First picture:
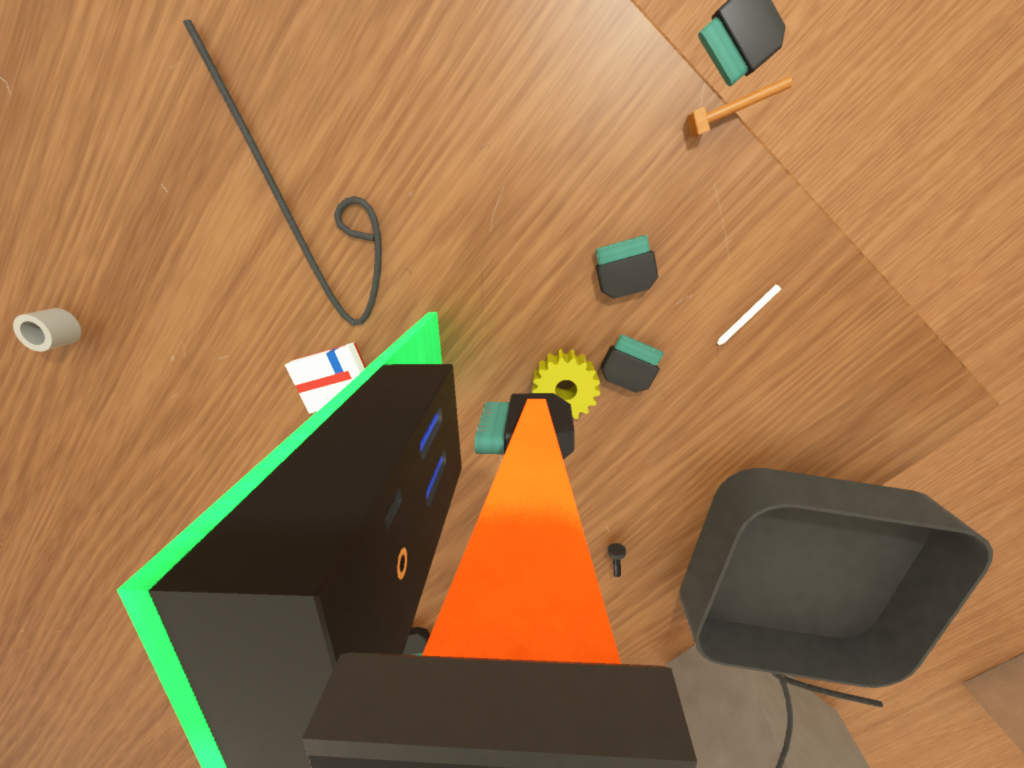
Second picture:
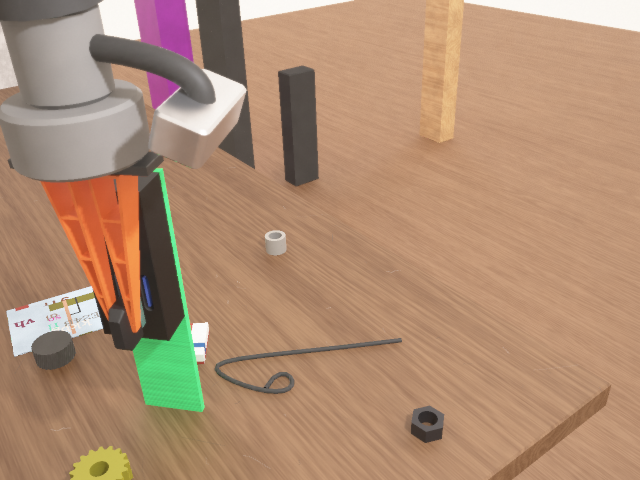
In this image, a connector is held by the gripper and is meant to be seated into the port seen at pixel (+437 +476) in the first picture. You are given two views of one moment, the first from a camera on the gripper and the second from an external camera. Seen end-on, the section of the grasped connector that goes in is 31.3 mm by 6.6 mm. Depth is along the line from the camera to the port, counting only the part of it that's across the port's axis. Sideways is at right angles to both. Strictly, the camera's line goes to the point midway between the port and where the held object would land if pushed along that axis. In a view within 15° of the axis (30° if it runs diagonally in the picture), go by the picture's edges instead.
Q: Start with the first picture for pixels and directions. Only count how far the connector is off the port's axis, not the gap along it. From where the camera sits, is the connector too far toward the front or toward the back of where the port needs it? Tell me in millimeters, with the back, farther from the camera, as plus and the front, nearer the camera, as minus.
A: -11.9 mm
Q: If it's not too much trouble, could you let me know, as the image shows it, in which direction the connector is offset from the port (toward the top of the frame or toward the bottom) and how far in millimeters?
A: Toward the top of the frame, 18.0 mm
